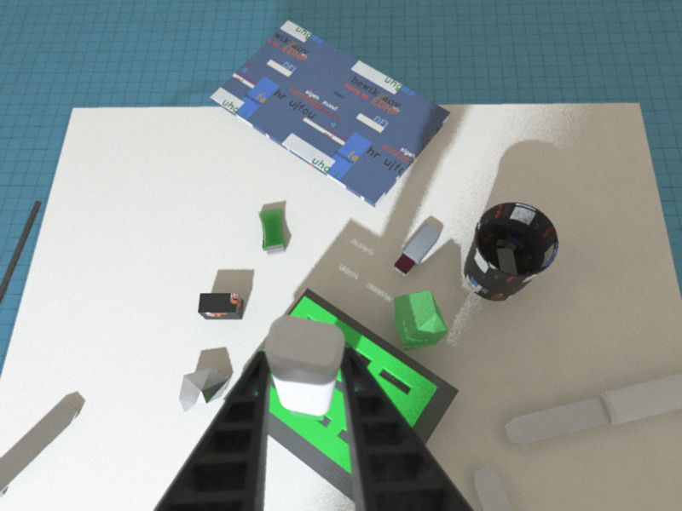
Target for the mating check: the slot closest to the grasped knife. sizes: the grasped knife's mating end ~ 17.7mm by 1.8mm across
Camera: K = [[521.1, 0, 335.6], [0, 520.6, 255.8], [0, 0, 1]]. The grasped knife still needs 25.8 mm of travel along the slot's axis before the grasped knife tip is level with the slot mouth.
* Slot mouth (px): (314, 412)
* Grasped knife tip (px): (307, 417)
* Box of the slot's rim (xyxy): [298, 398, 331, 426]
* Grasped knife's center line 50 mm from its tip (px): (306, 403)
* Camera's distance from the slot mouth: 32.7 cm
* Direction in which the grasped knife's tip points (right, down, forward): [-0.05, 0.41, 0.91]
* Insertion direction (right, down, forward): [0.06, 0.37, 0.93]
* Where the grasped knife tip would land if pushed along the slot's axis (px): (312, 420)
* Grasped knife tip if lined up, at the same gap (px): (310, 408)
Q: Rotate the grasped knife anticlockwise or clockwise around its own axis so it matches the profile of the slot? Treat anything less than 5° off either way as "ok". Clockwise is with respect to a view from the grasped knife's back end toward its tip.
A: Clockwise
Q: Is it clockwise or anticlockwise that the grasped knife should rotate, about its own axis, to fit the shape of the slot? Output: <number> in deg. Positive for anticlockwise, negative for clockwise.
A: -24
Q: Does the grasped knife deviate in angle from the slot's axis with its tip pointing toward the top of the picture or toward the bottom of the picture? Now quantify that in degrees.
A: Down, 3°
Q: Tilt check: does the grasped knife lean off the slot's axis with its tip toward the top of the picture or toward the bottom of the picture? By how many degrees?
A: Down, 3°
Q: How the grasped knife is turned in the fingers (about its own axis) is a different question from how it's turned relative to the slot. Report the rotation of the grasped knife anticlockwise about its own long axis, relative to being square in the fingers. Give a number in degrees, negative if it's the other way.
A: -14
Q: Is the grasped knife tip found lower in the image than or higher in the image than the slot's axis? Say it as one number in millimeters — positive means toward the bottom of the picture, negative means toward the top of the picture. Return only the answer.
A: 4.7
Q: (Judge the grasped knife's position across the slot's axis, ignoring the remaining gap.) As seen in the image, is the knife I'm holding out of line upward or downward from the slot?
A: downward
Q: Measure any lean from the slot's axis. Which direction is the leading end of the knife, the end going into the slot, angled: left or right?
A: left
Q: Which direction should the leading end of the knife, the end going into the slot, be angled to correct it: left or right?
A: right
